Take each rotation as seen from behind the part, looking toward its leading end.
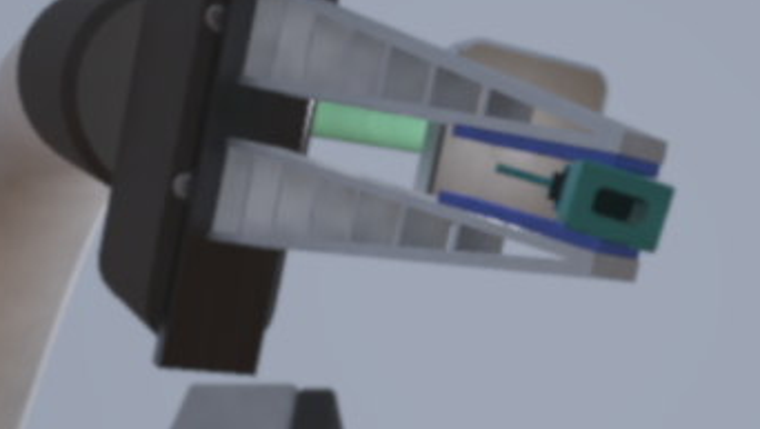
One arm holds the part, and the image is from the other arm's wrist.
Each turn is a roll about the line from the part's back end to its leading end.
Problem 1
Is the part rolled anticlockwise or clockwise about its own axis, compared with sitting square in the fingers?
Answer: Anticlockwise
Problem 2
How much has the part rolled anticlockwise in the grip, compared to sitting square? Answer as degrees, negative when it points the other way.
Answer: +4
